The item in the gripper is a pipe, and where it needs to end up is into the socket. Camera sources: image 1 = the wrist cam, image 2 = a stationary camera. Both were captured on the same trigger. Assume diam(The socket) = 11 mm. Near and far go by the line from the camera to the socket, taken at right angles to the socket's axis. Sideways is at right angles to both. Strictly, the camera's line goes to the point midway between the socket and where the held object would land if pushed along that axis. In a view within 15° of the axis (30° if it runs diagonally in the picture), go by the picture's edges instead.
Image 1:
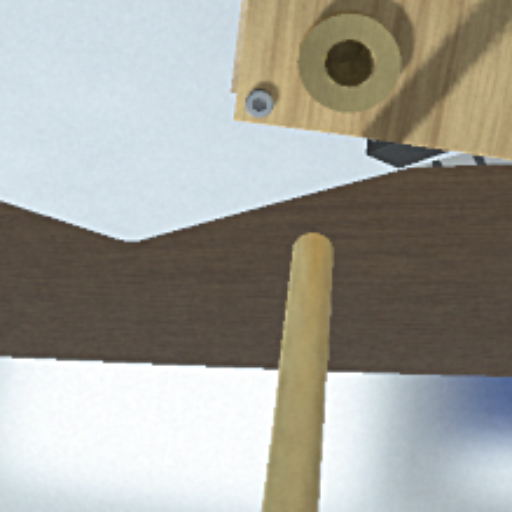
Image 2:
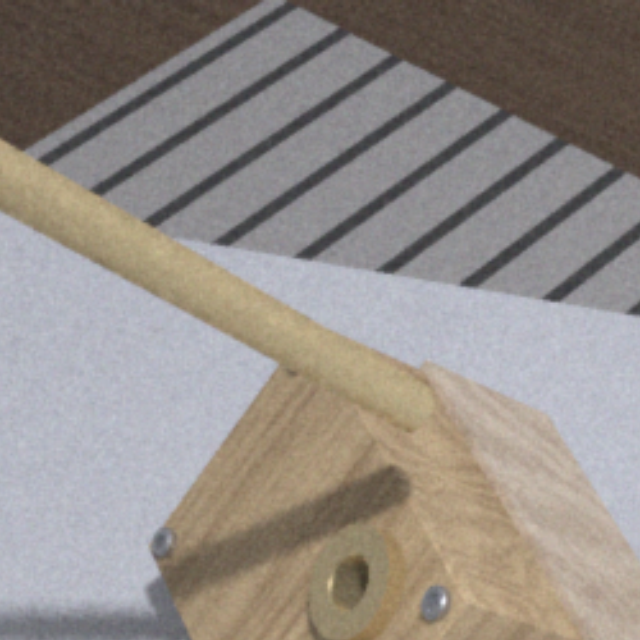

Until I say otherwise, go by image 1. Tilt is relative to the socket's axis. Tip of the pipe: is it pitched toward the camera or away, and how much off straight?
Toward, 5°
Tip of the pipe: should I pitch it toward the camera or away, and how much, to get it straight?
Away, 5°
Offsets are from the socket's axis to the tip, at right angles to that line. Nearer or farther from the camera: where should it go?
nearer
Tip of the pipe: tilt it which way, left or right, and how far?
5° to the left
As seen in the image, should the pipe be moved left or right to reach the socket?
Right
